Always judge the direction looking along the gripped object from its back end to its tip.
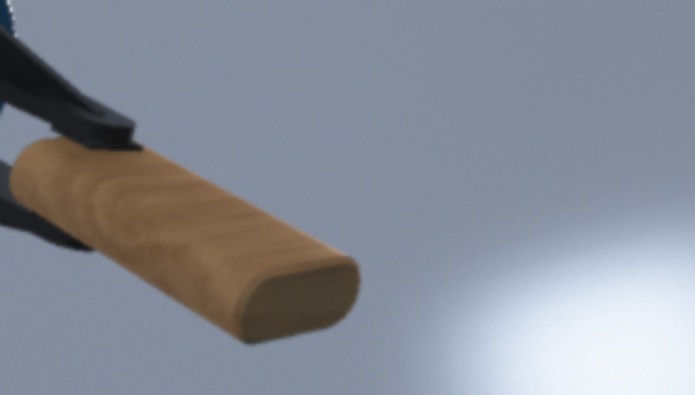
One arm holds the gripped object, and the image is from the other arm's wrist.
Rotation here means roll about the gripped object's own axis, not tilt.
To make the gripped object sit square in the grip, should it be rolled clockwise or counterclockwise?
Counterclockwise
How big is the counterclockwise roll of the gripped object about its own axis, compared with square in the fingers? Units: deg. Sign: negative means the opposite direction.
-6
